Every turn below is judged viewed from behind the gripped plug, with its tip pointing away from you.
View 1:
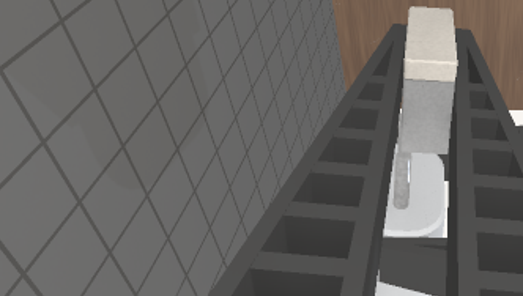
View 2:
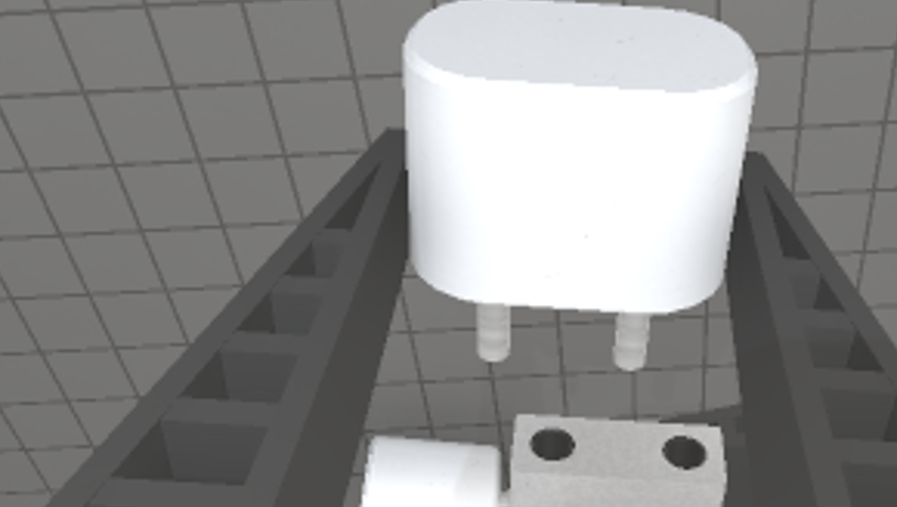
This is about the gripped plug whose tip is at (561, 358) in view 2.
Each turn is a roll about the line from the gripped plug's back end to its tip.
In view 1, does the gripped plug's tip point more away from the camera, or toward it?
toward
